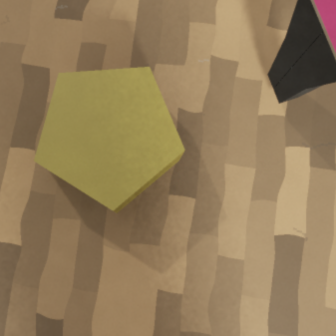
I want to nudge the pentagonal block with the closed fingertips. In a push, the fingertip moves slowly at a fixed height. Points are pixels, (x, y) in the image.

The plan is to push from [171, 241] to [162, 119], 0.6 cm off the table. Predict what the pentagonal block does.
It slides, and turns counterclockwise by about 40° (seen from above).

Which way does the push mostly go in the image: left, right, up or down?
up
